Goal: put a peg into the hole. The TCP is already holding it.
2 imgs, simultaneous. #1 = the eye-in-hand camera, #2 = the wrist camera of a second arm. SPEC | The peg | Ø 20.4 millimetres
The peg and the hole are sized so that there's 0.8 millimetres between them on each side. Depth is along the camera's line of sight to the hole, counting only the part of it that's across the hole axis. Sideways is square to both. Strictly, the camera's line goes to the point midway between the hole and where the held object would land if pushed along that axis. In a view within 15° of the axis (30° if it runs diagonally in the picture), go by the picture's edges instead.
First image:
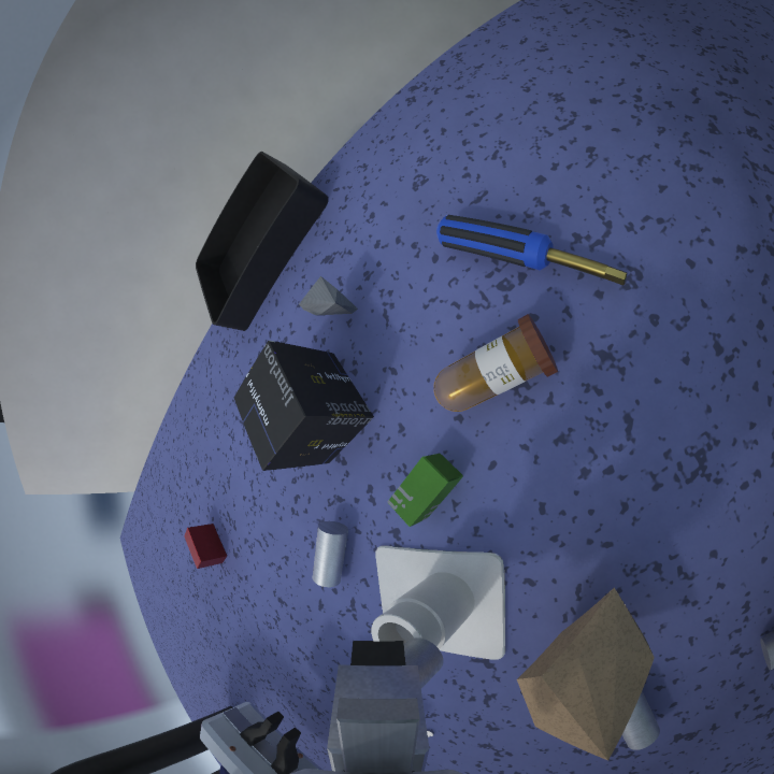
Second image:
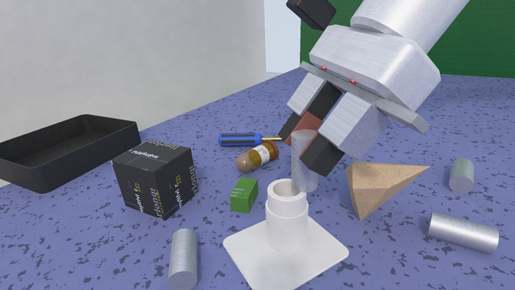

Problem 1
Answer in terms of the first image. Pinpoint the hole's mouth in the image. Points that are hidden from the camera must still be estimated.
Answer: [396, 641]

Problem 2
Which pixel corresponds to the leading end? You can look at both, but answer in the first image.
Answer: [423, 655]

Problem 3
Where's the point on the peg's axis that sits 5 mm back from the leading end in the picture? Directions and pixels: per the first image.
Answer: [417, 661]

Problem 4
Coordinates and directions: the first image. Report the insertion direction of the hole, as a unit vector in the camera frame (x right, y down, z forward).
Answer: [0.59, 0.07, 0.81]

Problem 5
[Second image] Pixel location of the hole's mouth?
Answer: [286, 188]

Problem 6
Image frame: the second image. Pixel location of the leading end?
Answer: [304, 185]

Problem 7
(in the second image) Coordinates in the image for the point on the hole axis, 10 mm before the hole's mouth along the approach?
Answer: [286, 178]

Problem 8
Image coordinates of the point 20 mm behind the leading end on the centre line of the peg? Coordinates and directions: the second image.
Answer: [304, 162]

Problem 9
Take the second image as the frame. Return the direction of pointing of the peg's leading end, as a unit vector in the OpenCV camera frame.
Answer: [0.06, 0.91, 0.42]

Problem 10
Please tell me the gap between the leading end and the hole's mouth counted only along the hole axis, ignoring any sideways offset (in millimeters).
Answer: 0.5

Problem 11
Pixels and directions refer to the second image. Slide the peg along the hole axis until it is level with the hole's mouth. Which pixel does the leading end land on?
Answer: [304, 185]

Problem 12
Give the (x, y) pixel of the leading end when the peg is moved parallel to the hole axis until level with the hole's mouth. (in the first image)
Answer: [423, 655]

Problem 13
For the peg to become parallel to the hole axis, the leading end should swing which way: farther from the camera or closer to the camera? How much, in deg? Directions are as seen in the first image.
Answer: 2° closer

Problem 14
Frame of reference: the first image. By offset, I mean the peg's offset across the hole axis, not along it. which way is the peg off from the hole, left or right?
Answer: right
